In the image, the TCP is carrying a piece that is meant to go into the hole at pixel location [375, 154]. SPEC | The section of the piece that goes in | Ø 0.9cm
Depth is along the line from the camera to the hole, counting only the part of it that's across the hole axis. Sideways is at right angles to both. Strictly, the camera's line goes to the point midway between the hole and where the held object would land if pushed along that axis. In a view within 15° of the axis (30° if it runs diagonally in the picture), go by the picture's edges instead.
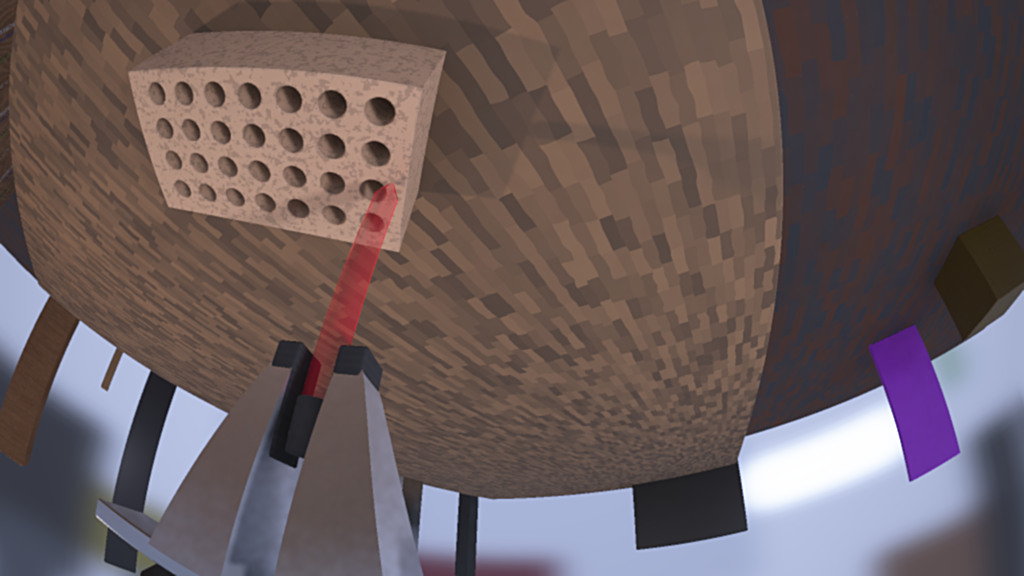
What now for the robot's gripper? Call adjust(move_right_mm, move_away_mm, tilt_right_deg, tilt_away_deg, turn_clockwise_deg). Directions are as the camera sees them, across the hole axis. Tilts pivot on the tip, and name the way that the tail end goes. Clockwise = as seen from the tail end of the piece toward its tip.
adjust(-10.7, -8.2, 0, 0, 0)
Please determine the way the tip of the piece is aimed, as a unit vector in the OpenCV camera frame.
[0.02, -0.79, 0.62]
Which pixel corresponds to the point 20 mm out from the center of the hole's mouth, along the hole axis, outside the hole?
[357, 187]
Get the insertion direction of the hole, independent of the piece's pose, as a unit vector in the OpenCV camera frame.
[0.02, -0.79, 0.62]
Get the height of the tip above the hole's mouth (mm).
1.8 mm
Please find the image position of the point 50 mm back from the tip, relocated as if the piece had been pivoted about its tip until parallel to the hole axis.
[351, 289]
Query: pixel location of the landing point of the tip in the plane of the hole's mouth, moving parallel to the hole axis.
[392, 182]
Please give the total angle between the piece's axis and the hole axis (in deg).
0 deg
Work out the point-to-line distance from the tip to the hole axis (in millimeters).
13.4 mm
